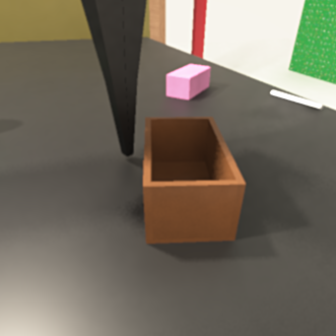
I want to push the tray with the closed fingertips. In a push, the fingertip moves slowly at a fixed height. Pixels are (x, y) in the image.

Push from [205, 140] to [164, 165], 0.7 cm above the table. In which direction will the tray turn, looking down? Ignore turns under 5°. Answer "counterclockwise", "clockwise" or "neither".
counterclockwise
